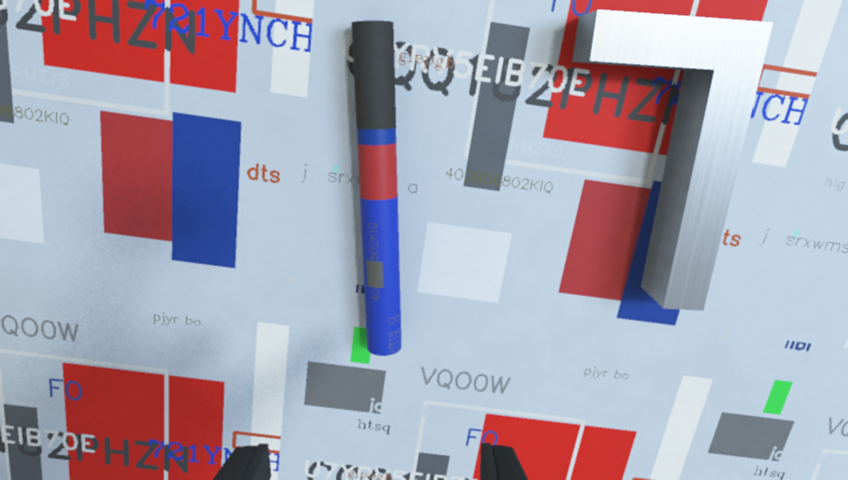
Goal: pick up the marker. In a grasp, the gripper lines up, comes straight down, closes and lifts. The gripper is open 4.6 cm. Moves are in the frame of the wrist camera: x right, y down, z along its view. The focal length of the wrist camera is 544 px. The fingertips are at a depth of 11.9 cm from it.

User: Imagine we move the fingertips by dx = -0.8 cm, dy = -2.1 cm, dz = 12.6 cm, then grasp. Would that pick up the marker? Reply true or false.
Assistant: true

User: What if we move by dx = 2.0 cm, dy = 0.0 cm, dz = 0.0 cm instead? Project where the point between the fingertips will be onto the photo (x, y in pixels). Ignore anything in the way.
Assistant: [467, 458]

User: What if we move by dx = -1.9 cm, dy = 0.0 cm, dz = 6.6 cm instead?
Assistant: [337, 380]

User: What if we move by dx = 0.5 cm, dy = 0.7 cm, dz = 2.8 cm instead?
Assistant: [404, 441]

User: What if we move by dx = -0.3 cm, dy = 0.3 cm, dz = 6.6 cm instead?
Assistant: [384, 389]
